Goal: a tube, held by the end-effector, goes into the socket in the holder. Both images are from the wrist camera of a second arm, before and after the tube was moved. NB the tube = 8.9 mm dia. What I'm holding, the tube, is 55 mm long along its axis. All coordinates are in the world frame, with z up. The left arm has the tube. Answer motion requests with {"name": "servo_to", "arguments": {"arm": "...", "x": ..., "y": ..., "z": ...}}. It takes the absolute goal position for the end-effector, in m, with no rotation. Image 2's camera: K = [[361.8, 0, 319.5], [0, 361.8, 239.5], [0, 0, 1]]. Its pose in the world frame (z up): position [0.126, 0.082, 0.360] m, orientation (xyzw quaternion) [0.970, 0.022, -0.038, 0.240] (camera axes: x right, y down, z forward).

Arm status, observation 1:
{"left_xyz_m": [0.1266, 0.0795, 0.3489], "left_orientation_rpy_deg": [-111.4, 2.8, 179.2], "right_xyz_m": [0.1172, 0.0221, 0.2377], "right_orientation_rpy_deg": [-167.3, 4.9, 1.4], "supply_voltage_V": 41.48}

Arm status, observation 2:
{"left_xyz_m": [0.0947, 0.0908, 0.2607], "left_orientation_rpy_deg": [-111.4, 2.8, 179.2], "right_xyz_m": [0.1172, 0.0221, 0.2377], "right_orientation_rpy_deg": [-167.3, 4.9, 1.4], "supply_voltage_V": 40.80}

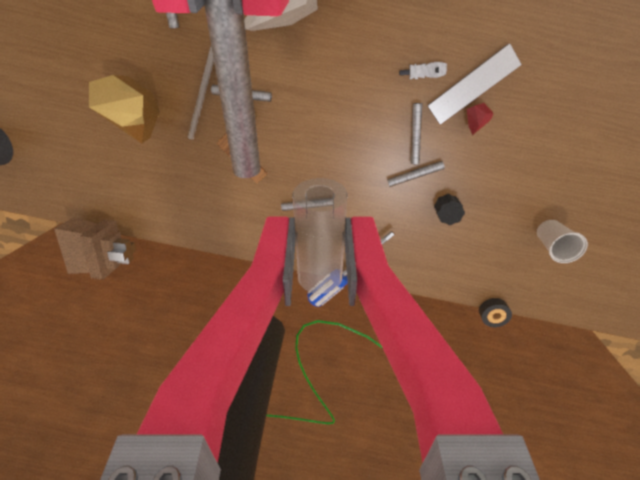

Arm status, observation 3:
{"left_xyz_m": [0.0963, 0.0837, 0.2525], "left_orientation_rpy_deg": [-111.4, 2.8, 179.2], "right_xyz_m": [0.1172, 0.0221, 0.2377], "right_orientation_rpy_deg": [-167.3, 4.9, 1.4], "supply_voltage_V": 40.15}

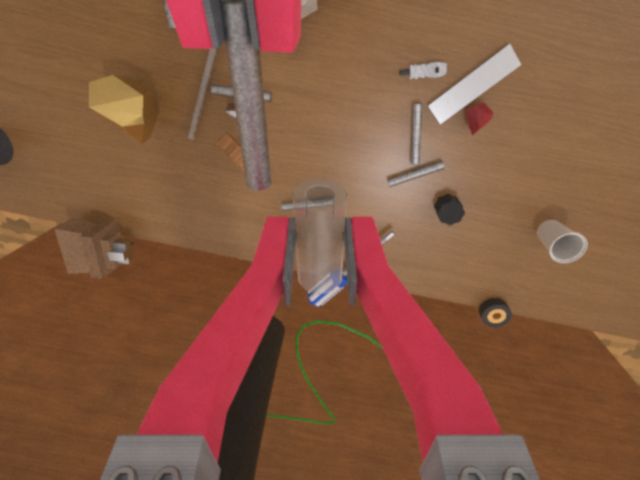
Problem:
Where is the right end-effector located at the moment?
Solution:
[0.1172, 0.0221, 0.2377]

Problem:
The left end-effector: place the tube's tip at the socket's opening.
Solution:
{"name": "servo_to", "arguments": {"arm": "left", "x": 0.1181, "y": 0.0810, "z": 0.2524}}

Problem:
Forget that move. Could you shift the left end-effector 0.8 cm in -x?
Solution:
{"name": "servo_to", "arguments": {"arm": "left", "x": 0.0883, "y": 0.0837, "z": 0.2525}}

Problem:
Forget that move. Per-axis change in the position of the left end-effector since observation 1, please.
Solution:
[-0.0303, 0.0042, -0.0964]
